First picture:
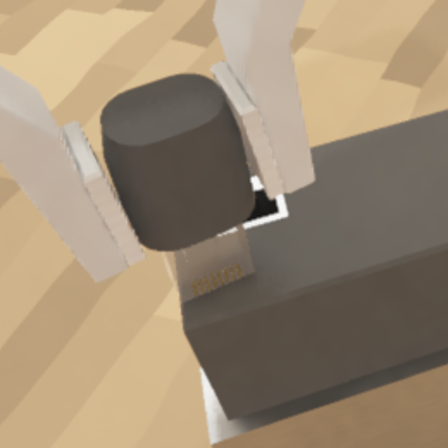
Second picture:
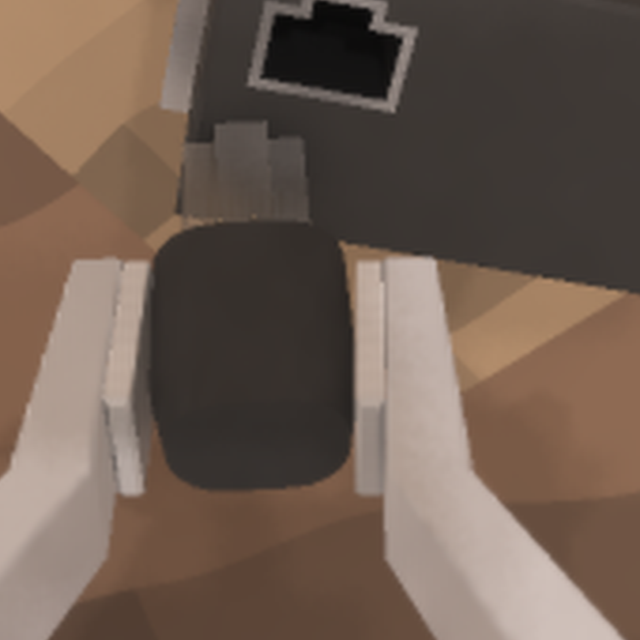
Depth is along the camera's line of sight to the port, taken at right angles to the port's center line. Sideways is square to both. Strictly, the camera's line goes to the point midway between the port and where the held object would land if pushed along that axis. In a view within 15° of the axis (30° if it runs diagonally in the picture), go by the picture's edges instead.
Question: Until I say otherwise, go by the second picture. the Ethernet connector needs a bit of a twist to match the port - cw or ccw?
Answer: cw
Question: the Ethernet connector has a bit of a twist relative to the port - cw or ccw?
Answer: ccw
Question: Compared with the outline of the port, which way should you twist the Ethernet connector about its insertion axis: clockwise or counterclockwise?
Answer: Twist it clockwise.
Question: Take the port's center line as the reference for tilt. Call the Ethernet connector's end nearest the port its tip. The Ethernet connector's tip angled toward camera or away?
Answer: toward
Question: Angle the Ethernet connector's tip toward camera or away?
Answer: away
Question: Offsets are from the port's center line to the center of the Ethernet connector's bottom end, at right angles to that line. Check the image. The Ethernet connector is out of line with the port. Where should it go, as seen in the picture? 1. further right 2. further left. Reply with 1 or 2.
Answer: 1
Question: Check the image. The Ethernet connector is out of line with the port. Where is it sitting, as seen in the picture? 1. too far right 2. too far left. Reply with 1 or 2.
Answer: 2
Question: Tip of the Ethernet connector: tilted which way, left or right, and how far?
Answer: 4° to the left
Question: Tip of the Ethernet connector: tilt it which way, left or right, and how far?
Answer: 4° to the right
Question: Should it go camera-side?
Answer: Yes.
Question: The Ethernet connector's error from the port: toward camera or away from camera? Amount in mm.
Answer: Away from camera, 12 mm.
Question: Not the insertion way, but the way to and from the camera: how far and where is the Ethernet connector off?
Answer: 12 mm too far from the camera
